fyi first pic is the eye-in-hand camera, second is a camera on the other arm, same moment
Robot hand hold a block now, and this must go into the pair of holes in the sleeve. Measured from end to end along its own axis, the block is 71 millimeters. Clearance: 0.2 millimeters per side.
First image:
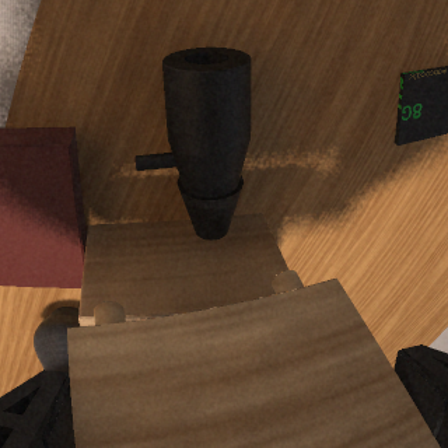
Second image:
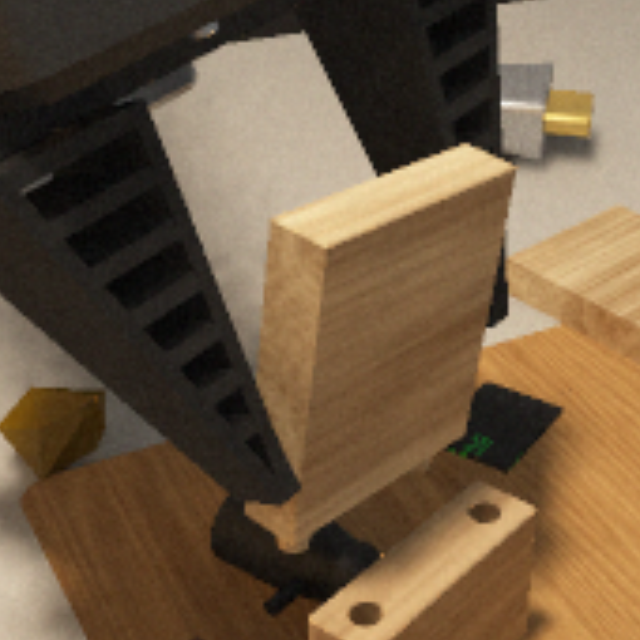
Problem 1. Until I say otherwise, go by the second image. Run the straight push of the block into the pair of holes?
No. Swing the block's back end 8° left, pivoting on its tip. Move the block 14.3 mm right and 12.6 mm toward the camera. Then guide it straight in.
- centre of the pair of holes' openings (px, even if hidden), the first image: (193, 331)
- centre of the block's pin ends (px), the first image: (199, 294)
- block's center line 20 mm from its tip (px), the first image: (226, 375)
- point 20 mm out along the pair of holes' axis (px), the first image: (205, 399)
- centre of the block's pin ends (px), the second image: (357, 503)
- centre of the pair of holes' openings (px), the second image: (428, 559)
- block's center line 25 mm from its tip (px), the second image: (371, 404)
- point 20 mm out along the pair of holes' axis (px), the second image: (429, 482)
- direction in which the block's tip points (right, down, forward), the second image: [-0.18, 0.81, 0.56]
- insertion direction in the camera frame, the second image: [-0.05, 0.80, 0.59]
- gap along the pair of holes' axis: 4.4 mm
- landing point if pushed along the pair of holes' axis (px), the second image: (357, 519)
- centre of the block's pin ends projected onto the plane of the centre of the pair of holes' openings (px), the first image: (196, 280)
